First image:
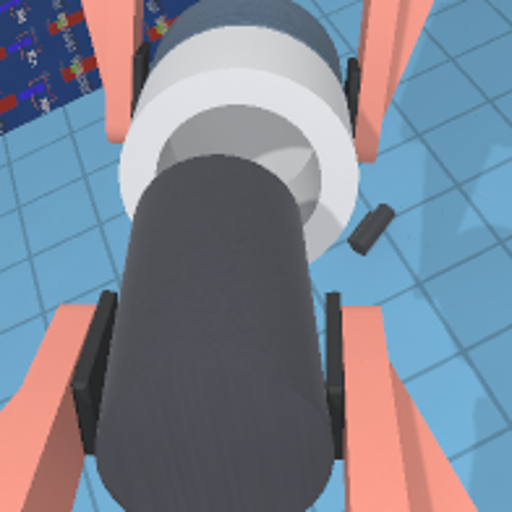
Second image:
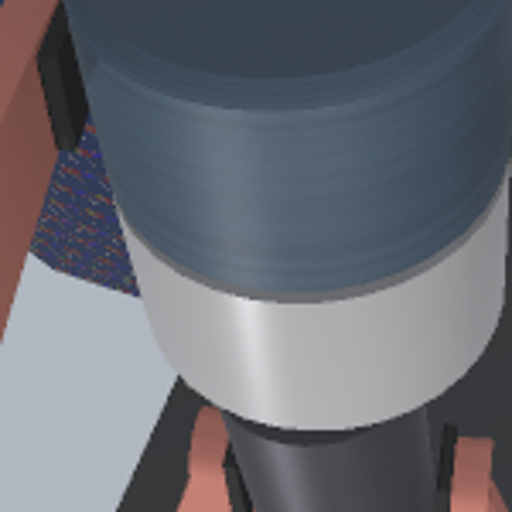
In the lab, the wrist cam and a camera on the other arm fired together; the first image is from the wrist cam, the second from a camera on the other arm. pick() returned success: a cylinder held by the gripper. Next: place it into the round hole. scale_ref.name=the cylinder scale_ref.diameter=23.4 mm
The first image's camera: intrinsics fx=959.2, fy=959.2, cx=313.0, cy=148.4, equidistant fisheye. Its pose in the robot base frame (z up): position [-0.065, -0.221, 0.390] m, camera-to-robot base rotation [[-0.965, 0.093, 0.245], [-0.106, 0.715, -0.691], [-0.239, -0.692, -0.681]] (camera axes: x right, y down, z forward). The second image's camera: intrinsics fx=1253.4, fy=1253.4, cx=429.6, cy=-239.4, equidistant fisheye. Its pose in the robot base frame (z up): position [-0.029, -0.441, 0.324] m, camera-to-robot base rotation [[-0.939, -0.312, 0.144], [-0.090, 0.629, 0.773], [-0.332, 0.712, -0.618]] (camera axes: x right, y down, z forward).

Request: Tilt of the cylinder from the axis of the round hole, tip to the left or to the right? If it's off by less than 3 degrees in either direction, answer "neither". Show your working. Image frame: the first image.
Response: Tip at [217, 231]
30 mm back along its center line: [215, 365]
If it were straight, that would be at [203, 365]
The difference has a component of 11.9 px to the right
At about 9.06 px/mm, that's 11.9 / 9.06 = 1.3 mm
Its rear end leans asin(1.3 / 30) = 2° that way, so its tip points to the left
=> neither

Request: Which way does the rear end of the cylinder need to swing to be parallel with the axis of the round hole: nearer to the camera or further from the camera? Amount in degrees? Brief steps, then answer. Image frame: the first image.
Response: If it were straight, the cylinder would be seen about 30° from end-on
It's seen about 30° from end-on
Its rear end leans 30 - 30 = 0°
=> 0 degrees
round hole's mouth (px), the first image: [238, 181]
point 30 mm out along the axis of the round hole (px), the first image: [229, 291]
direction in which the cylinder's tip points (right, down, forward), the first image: [-0.08, -0.42, 0.91]
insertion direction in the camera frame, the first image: [-0.03, -0.42, 0.91]
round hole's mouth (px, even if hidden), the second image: [323, 279]
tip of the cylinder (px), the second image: [312, 357]
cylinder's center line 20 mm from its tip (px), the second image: [333, 445]
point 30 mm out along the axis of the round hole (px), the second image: [342, 426]
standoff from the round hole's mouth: 15.1 mm
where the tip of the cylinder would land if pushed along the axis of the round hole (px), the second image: [301, 276]
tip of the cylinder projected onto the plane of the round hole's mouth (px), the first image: [223, 182]

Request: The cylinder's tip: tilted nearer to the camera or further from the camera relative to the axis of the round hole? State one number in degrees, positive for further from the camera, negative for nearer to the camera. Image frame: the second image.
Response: 1
